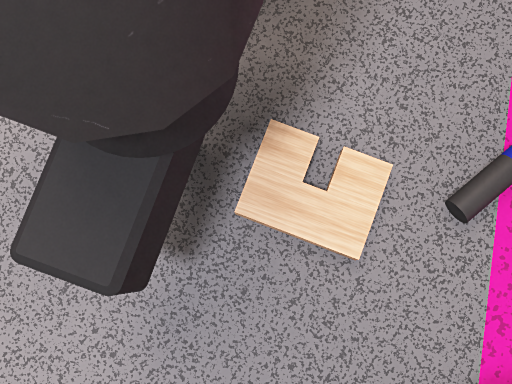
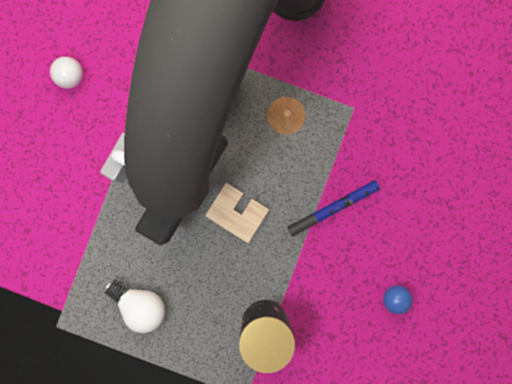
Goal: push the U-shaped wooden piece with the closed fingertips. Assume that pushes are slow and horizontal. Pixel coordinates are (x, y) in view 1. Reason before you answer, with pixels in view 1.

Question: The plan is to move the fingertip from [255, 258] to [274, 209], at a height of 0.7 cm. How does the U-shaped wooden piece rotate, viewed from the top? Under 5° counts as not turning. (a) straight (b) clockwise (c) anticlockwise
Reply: Center of mass: [312, 192]
Looking along the push, its line passes 1.6 cm left of the center of mass.
Pushing on the left turns it clockwise.
Answer: b
